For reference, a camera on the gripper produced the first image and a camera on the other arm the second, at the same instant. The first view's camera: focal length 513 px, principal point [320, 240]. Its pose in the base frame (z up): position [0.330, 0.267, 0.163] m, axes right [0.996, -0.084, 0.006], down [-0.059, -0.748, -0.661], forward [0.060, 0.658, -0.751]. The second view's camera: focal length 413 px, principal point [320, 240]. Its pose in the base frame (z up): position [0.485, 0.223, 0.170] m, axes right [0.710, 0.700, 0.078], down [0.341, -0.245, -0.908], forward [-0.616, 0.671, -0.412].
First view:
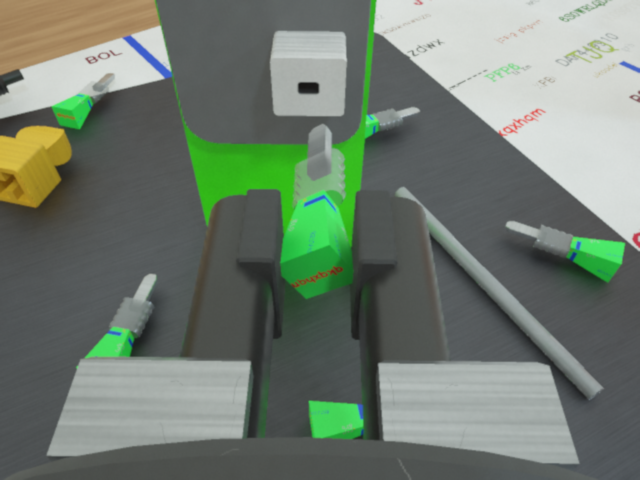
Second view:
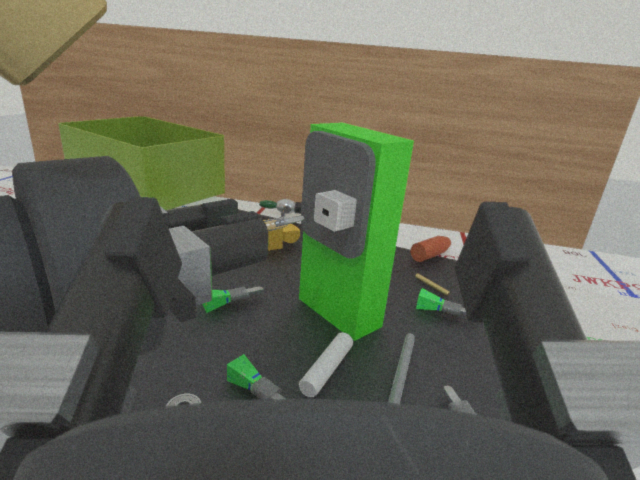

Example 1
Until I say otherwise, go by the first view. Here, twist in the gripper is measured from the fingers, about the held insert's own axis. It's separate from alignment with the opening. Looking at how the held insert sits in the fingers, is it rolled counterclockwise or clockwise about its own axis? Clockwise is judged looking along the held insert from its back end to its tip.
Counterclockwise
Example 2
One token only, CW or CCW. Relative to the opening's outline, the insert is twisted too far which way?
CCW
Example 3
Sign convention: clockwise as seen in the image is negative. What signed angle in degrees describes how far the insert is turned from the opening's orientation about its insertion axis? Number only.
31
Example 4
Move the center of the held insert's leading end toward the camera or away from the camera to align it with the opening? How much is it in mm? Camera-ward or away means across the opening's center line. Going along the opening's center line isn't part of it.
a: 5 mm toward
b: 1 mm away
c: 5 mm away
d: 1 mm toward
b
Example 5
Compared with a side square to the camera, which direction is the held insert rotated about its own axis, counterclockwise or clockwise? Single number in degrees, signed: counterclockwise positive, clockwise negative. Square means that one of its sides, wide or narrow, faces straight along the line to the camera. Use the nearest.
32
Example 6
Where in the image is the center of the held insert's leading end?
[320, 128]
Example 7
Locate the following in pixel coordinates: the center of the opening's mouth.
[308, 88]
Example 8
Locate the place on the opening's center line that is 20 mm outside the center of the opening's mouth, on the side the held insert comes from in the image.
[306, 134]
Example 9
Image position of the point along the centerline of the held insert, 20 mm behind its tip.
[318, 185]
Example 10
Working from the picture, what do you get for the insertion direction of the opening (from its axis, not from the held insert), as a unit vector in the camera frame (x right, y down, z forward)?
[0.01, -0.75, 0.66]
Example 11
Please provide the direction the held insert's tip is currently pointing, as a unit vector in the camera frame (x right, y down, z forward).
[0.01, -0.75, 0.66]
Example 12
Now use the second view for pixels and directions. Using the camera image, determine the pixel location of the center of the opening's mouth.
[325, 212]
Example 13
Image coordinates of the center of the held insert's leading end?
[302, 218]
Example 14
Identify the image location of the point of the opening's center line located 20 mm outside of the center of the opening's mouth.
[297, 218]
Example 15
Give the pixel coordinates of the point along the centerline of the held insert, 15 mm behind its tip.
[279, 223]
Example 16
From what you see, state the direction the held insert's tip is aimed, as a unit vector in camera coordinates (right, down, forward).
[0.76, -0.21, 0.61]
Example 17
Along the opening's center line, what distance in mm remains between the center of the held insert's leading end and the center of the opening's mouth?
19 mm
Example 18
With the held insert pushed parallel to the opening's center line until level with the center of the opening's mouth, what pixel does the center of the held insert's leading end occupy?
[329, 211]
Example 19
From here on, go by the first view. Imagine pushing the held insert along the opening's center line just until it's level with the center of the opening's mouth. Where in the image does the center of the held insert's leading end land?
[320, 84]
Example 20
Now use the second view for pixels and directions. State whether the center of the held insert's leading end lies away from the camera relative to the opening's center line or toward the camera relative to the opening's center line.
Toward
